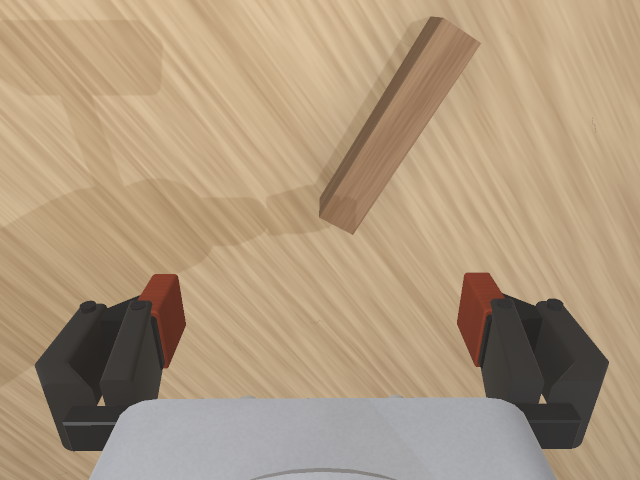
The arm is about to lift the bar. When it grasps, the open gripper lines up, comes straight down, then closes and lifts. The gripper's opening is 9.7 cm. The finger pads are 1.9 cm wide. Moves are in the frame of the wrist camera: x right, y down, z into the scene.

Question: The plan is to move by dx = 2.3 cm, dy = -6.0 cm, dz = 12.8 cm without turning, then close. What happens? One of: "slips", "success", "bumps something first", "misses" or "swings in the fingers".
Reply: success

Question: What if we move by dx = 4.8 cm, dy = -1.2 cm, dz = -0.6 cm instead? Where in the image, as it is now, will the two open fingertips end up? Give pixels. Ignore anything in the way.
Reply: (319, 268) and (606, 267)

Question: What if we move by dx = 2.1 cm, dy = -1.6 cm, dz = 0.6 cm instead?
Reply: (244, 255) and (512, 254)

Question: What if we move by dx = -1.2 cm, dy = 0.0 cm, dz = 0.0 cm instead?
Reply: (149, 300) and (426, 299)

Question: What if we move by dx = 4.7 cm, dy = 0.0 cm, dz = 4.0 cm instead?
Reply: (318, 288) and (541, 287)
